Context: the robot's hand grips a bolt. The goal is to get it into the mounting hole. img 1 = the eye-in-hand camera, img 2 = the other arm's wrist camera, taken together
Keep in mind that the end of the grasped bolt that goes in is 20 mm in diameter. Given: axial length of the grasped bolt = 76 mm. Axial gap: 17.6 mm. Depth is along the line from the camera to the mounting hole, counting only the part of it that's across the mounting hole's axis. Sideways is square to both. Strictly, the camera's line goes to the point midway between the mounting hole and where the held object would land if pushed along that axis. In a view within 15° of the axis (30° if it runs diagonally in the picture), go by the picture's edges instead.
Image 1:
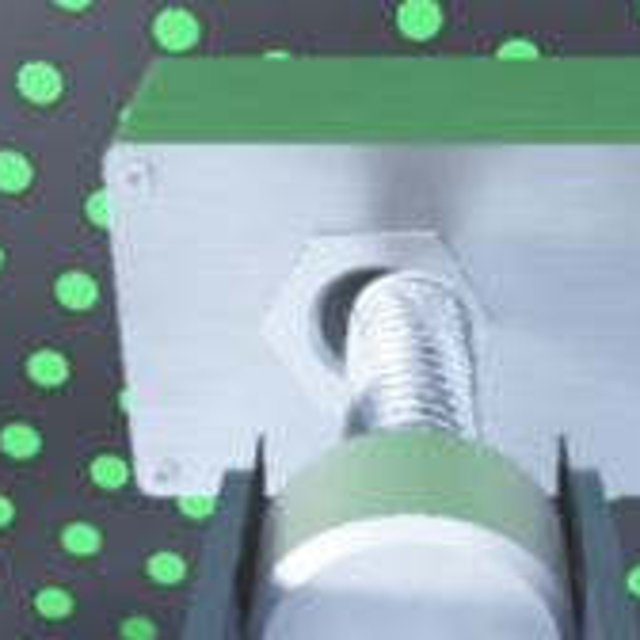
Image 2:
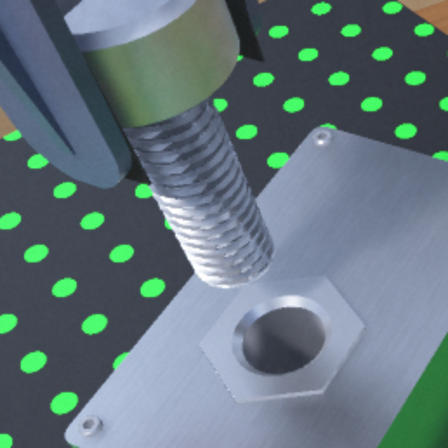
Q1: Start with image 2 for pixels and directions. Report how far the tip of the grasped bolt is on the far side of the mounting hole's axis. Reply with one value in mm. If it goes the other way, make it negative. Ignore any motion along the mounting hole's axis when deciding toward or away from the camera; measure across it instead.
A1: +12.6
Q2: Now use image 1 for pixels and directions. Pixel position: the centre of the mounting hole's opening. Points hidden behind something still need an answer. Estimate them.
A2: [377, 327]
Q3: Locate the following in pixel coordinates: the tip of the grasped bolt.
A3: [411, 322]
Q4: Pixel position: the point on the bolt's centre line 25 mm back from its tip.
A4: [411, 409]
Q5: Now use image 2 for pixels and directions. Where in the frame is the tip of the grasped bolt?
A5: [235, 259]
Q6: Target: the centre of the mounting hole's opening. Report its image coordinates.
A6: [281, 334]
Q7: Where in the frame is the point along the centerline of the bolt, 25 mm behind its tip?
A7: [199, 184]
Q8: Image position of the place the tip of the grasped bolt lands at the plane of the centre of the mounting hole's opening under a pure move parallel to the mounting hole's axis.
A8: [257, 304]
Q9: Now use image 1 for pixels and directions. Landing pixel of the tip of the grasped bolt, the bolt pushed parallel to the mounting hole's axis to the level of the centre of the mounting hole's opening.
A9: [411, 271]
